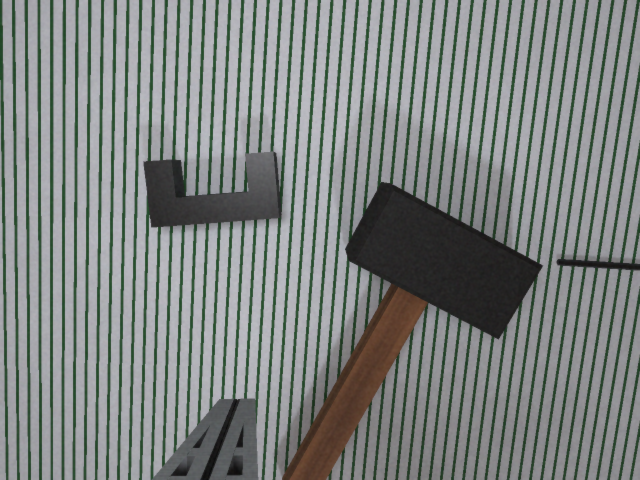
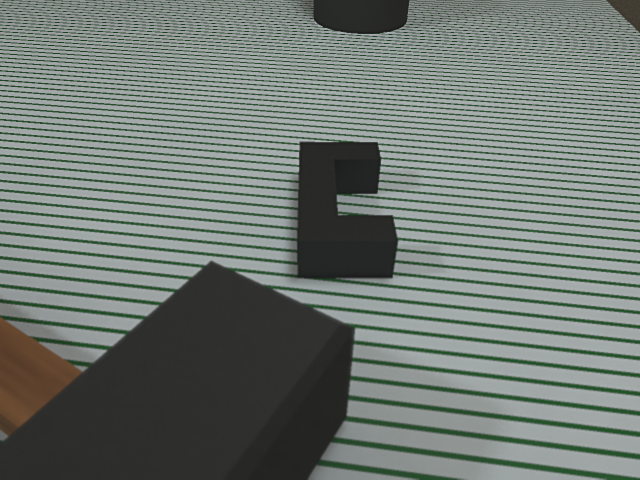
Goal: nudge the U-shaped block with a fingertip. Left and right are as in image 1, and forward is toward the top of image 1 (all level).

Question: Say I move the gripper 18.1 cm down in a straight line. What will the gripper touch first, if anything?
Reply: Nothing
